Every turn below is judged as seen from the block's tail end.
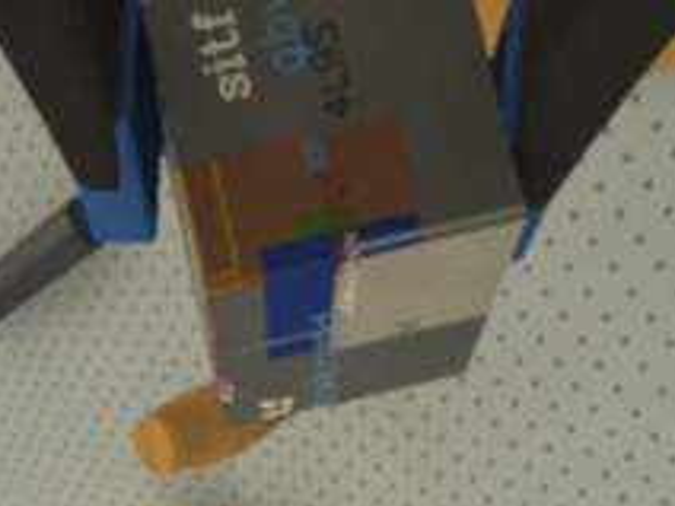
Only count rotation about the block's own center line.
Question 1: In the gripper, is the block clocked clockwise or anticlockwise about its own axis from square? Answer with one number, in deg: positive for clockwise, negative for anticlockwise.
-16
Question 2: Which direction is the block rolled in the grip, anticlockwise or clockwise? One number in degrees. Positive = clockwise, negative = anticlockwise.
-16
